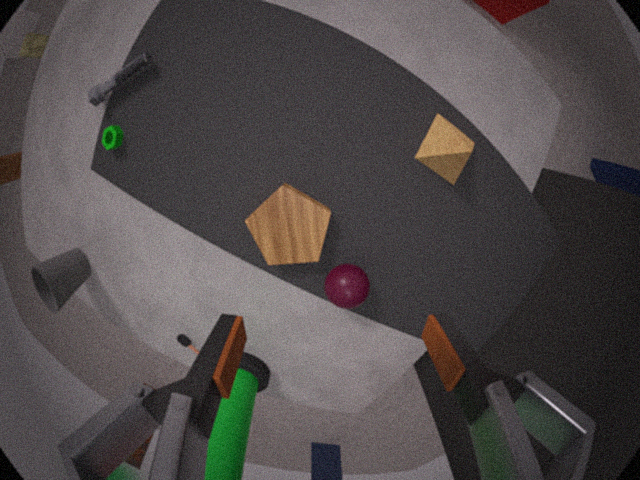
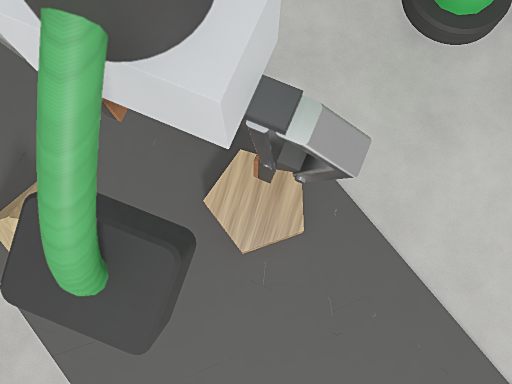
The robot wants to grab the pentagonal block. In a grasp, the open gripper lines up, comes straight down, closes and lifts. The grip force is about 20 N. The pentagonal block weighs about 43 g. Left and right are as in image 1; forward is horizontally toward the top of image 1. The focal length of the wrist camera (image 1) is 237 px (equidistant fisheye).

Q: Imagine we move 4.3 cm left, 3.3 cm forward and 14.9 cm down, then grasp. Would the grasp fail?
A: Yes.

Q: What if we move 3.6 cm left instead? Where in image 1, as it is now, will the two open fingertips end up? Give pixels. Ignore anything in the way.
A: (171, 319) and (341, 332)

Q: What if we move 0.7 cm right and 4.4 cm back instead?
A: (275, 388) and (414, 382)
